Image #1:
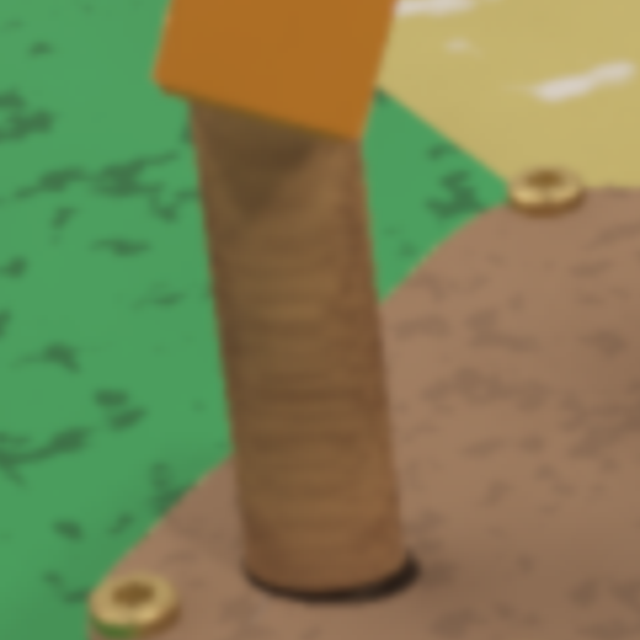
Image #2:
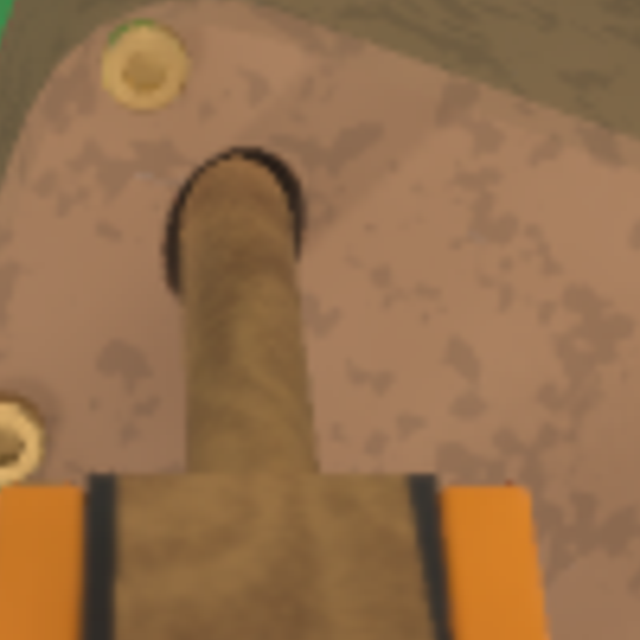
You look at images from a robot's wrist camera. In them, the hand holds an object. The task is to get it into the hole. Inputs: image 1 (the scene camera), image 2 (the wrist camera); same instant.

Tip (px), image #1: [325, 563]
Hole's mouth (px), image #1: [330, 566]
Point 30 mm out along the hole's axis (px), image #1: [279, 119]
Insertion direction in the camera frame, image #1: [0.04, 0.84, 0.54]
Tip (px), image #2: [236, 231]
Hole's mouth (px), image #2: [234, 234]
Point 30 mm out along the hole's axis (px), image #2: [251, 482]
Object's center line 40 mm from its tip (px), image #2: [260, 584]
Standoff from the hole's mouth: 0.1 mm
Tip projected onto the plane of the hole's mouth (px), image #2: [236, 230]
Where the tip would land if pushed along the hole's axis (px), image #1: [326, 565]
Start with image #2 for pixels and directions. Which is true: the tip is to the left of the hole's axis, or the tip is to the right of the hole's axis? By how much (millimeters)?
Right, 0.1 mm
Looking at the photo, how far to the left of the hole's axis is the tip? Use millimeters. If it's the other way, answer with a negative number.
-0.1
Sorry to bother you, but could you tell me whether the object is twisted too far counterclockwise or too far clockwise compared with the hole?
Counterclockwise
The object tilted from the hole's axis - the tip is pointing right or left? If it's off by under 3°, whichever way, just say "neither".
neither
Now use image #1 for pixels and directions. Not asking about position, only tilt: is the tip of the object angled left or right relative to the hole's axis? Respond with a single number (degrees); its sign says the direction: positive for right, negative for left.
0.0
